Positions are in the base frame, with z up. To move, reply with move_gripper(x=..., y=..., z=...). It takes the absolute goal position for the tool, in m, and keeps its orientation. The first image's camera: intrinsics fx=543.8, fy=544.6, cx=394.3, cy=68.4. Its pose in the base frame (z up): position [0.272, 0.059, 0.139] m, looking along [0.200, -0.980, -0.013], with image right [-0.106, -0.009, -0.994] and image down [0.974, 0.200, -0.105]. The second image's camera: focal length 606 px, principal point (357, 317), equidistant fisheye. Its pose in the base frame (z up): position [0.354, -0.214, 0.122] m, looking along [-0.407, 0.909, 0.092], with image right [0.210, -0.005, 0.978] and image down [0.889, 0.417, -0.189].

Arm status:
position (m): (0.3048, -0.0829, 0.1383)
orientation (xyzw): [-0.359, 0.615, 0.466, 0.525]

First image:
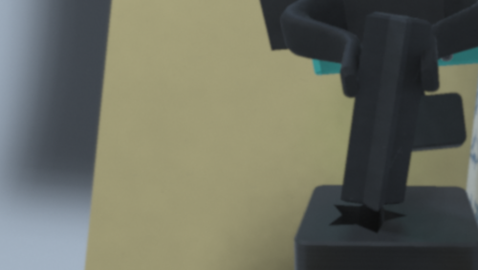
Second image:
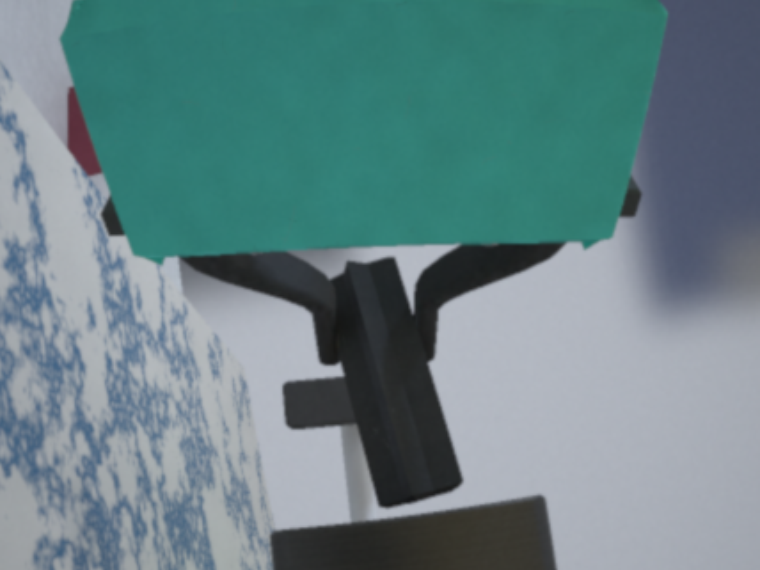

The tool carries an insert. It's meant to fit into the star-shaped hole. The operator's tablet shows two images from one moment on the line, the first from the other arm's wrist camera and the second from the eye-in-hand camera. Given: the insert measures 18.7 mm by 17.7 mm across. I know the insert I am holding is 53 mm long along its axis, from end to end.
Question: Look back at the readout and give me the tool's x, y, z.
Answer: (0.3048, -0.0829, 0.1383)

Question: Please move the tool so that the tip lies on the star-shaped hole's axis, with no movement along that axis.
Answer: move_gripper(x=0.3048, y=-0.0812, z=0.1396)
